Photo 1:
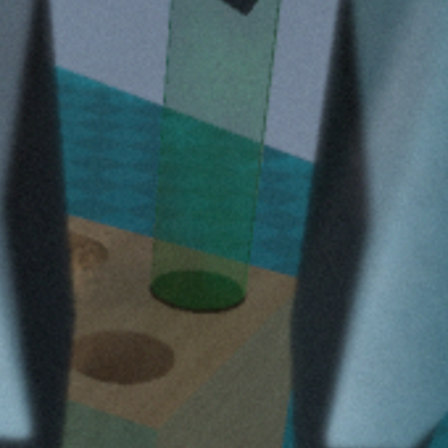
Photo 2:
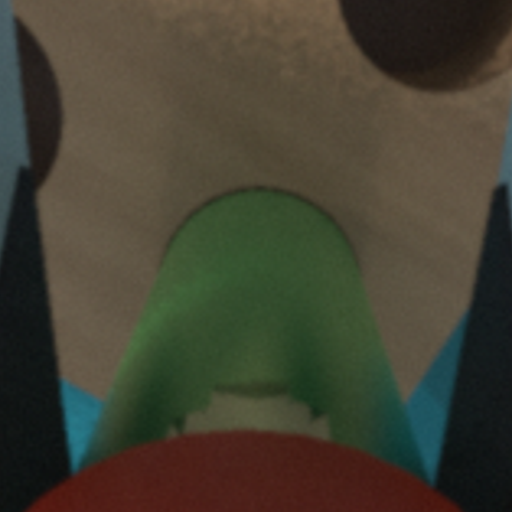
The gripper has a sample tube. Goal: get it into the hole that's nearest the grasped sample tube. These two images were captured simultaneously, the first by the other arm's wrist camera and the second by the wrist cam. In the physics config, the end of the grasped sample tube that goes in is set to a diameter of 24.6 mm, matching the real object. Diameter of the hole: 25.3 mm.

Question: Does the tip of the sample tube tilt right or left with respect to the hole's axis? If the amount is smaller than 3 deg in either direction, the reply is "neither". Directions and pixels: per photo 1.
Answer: neither
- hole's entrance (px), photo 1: (198, 291)
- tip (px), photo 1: (197, 290)
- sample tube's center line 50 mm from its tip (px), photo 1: (216, 96)
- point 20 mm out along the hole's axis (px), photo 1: (204, 218)
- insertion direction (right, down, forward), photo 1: [-0.08, 0.83, 0.55]
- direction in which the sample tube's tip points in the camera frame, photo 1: [-0.08, 0.83, 0.55]
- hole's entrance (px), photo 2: (259, 296)
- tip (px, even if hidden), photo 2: (259, 296)
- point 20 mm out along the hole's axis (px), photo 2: (257, 332)
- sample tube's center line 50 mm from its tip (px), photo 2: (255, 410)
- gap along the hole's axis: 0 mm
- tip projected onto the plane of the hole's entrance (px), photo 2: (259, 296)
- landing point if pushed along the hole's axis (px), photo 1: (197, 290)
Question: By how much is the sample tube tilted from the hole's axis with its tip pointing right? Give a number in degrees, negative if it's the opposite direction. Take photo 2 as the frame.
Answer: -0.3
